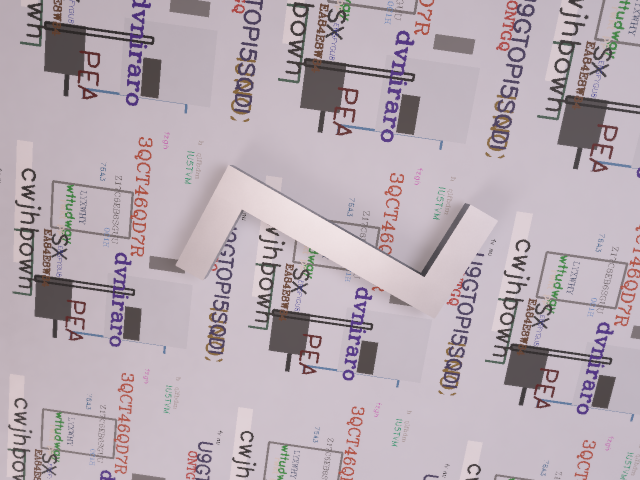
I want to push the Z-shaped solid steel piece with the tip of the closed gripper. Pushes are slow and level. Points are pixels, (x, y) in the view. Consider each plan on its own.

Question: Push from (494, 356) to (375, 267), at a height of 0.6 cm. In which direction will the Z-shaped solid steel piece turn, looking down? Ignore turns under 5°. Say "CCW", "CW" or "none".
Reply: none

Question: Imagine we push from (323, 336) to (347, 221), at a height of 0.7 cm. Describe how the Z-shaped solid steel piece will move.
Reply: It slides, and turns counterclockwise by about 20° (seen from above).

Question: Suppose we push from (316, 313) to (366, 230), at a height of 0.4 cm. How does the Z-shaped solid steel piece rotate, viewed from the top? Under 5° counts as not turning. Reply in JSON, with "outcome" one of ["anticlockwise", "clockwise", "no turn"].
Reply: {"outcome": "anticlockwise"}

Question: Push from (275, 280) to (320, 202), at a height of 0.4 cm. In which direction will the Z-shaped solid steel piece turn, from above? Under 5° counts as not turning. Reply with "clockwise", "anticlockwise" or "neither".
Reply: clockwise

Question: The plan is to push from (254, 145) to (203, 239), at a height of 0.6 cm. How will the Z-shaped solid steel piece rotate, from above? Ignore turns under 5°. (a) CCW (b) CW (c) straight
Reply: a

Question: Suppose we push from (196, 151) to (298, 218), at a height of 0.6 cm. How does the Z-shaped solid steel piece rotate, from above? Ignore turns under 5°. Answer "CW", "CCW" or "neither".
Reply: neither

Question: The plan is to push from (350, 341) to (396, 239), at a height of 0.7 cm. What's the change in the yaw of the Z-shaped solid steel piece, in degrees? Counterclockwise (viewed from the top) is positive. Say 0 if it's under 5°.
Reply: 21

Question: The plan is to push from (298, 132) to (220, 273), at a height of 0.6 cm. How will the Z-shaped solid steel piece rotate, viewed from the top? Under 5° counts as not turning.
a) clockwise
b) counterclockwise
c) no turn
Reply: b

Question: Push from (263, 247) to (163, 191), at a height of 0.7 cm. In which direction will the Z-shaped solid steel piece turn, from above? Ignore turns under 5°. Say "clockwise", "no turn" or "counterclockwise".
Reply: clockwise

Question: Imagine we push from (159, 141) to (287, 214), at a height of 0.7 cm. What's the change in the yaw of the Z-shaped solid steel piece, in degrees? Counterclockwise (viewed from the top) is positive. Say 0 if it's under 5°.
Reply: 0
